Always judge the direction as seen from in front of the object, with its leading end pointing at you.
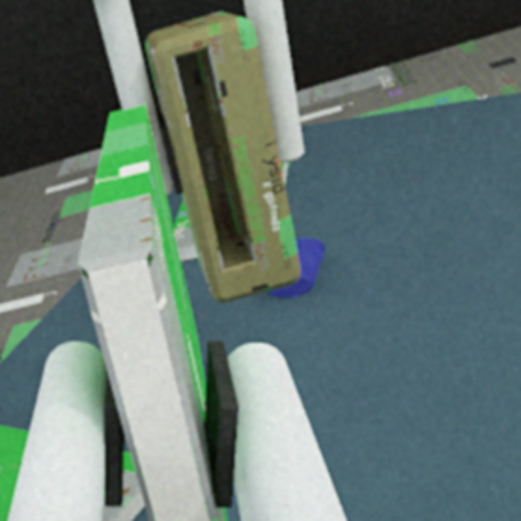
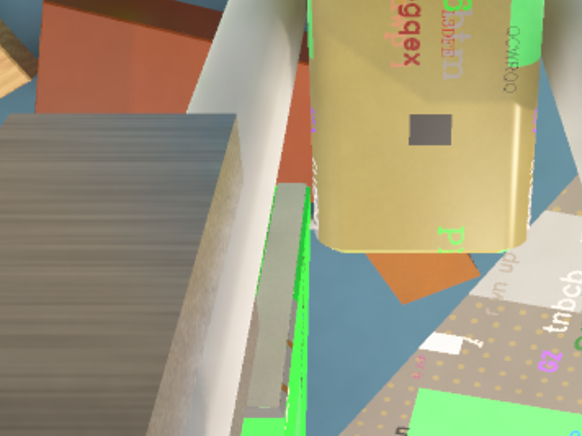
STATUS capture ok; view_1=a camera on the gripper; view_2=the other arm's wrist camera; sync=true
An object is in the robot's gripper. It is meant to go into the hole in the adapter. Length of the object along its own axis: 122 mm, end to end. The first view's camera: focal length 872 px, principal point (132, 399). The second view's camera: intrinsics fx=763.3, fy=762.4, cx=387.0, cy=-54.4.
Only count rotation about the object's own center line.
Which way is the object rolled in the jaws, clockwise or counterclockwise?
Clockwise
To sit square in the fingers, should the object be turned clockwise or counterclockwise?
Counterclockwise
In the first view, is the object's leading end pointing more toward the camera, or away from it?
Away
